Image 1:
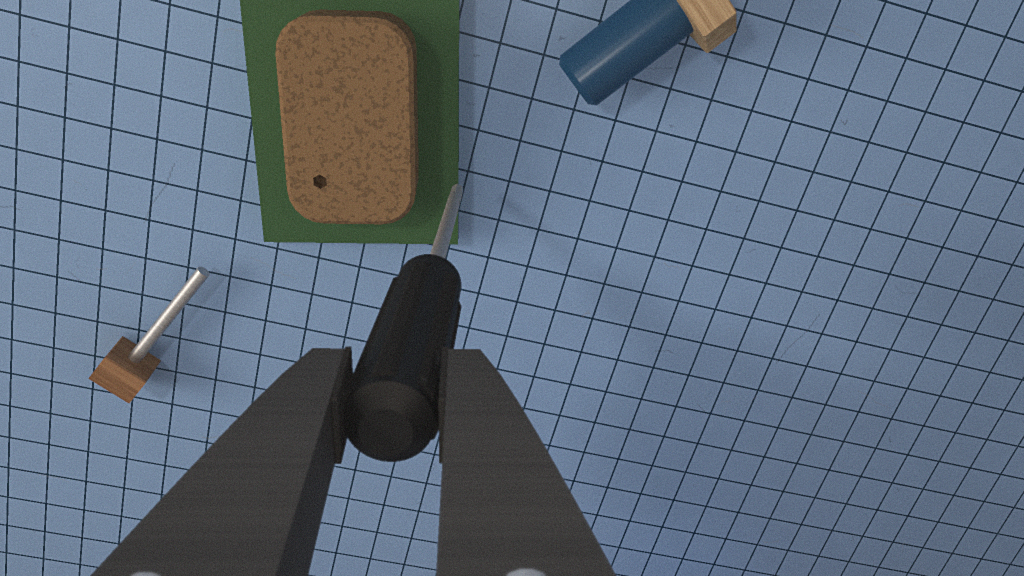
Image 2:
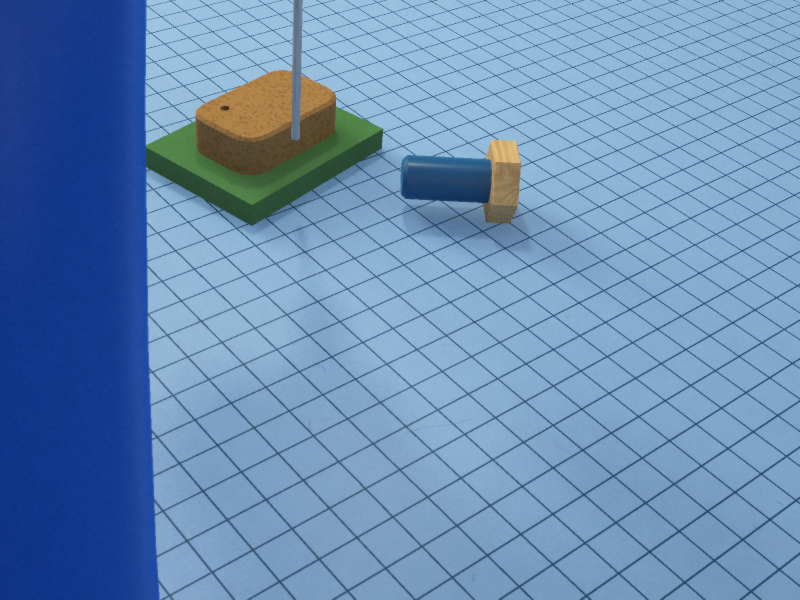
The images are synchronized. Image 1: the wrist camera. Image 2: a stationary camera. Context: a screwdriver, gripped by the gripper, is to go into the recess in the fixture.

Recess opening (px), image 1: [320, 181]
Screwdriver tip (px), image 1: [457, 189]
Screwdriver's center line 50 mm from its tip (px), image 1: [443, 236]
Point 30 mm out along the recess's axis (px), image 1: [302, 212]
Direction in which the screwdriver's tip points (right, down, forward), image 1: [0.01, -0.36, 0.93]
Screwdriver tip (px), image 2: [295, 138]
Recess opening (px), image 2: [225, 108]
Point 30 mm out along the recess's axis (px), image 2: [224, 47]
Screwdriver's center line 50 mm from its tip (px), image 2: [297, 29]
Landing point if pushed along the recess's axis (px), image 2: [295, 144]
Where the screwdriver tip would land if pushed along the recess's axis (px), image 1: [457, 186]

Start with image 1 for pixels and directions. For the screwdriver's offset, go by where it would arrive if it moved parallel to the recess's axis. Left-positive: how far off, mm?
-41.7 mm

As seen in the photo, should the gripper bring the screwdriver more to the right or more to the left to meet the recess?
It should bring it more to the left.

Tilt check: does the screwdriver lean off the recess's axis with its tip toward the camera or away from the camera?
Away

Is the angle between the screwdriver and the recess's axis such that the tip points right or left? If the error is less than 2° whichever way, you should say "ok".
Right

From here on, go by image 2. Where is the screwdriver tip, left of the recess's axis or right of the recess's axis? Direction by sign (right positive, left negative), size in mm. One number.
31.2

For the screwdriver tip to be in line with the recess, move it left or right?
Left
